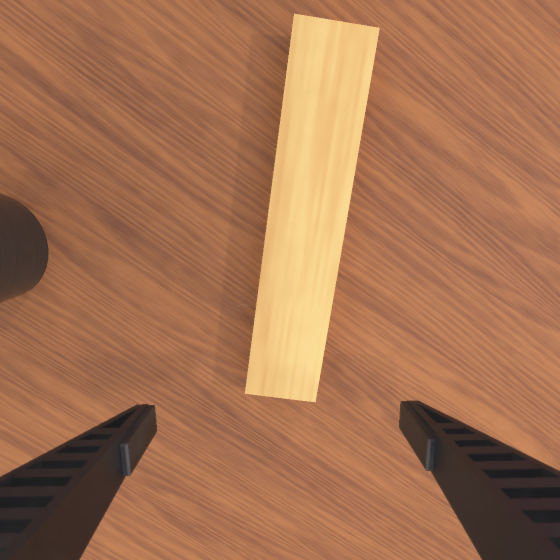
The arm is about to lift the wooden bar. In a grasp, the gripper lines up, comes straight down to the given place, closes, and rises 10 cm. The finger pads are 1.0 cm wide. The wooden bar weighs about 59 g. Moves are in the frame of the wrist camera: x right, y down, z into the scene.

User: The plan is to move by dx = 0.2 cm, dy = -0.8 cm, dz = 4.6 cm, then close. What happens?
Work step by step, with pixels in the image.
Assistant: Open fingertips: (200, 357) and (364, 355)
Their height above the table: 1.9 cm
Way in: clear.
Between the pads: nothing. They close 0.4 cm short of it.
Answer: The fingers miss it, and close on air.
